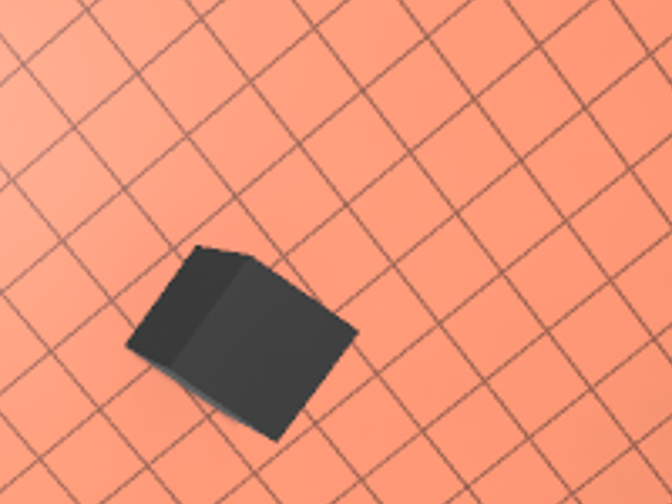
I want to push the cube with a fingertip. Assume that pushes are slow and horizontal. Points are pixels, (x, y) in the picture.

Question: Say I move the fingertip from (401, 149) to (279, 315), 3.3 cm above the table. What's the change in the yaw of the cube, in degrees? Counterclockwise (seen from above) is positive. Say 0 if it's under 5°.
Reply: 0
